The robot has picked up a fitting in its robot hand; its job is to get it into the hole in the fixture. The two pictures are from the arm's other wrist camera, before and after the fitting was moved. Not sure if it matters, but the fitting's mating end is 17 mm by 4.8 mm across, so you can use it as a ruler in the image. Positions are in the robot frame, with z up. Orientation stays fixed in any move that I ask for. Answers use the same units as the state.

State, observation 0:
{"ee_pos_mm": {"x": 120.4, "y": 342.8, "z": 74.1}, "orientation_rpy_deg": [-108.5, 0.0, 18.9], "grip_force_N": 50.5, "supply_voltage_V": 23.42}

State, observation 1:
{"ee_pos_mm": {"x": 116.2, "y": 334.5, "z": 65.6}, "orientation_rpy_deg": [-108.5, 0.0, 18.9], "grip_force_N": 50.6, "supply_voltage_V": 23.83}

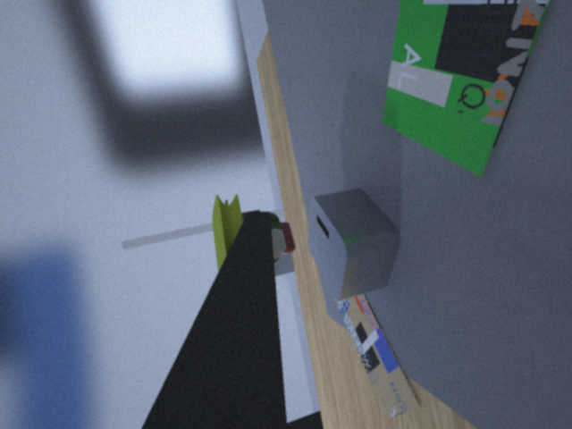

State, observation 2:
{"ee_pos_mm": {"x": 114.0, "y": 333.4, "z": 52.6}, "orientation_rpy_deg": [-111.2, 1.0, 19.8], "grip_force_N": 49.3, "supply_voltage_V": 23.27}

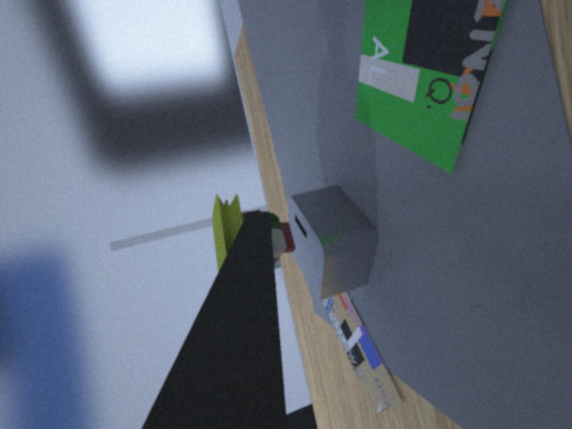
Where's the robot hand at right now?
{"x": 114.0, "y": 333.4, "z": 52.6}
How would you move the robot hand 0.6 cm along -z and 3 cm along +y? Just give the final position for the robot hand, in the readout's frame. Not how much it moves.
{"x": 114.0, "y": 363.4, "z": 46.6}
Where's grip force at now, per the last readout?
49.3 N
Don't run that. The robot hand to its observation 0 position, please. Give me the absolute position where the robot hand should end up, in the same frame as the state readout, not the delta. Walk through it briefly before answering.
Now at {"x": 114.0, "y": 333.4, "z": 52.6}
Move by {"x": 6.4, "y": 9.4, "z": 21.5}
x: 114.0 + 6.4 = 120.4
y: 333.4 + 9.4 = 342.8
z: 52.6 + 21.5 = 74.1
=> {"x": 120.4, "y": 342.8, "z": 74.1}
